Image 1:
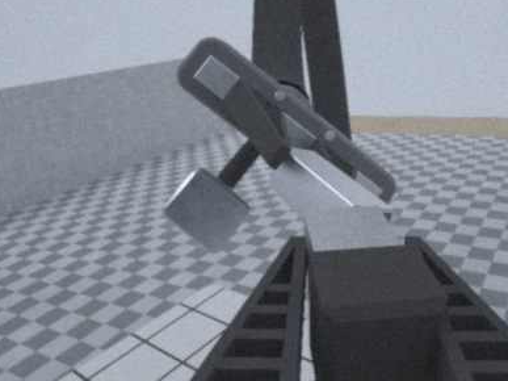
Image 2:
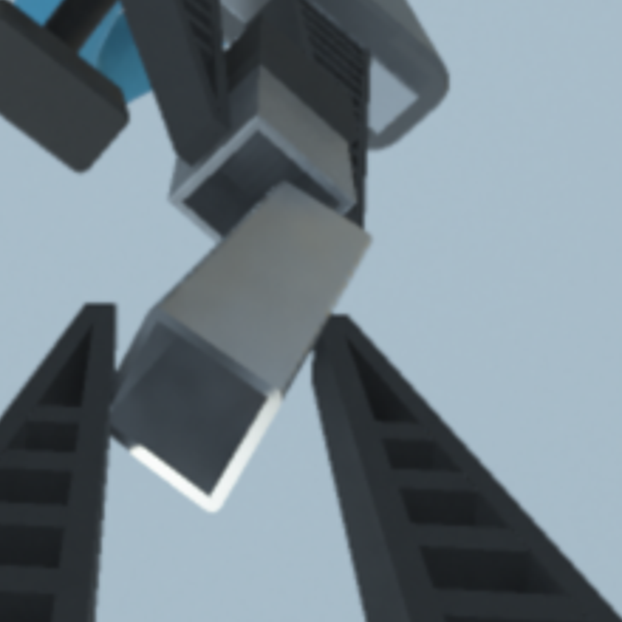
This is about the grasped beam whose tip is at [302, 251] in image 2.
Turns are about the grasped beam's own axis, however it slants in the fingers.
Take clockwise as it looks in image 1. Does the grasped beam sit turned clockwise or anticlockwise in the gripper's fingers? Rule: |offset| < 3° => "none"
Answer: anticlockwise
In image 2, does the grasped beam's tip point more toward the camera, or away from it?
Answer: away
